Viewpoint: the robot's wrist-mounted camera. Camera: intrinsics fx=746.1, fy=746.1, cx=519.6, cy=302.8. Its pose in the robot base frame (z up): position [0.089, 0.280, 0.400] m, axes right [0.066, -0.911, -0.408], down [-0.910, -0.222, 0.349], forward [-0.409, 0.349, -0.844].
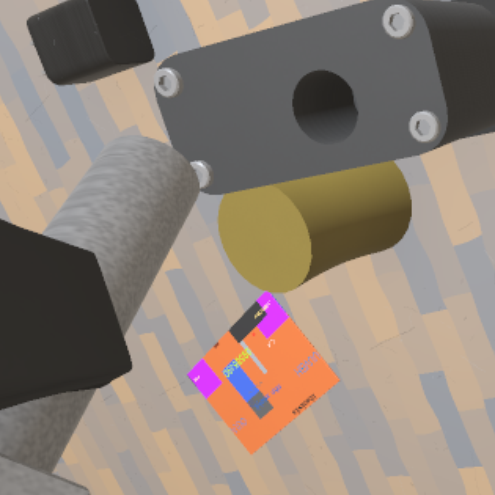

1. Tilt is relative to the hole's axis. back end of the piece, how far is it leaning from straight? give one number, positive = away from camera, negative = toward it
-8°
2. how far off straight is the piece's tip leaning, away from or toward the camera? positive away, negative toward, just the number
+8°
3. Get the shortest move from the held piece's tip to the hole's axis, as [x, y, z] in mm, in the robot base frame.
[0.7, 12.4, 1.8]
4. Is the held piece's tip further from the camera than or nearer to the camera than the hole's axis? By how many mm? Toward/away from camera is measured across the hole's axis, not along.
Nearer, 12 mm
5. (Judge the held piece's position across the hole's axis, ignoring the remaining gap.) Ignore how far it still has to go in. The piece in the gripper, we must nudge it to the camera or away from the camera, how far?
Away from the camera, 12 mm.
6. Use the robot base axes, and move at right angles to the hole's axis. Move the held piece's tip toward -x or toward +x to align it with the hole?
+x
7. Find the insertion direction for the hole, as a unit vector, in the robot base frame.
[-0.05, 0.15, -0.99]
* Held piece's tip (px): [150, 175]
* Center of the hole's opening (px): [324, 108]
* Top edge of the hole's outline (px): [314, 70]
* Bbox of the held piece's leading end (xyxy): [100, 135, 199, 212]
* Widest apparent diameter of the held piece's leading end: 106 px
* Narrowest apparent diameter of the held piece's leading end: 68 px
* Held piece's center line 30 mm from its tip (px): [42, 350]
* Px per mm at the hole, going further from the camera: 4.1
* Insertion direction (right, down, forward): [0.26, -0.34, 0.90]
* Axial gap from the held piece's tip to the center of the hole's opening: 68 mm
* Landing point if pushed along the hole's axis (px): [378, 118]
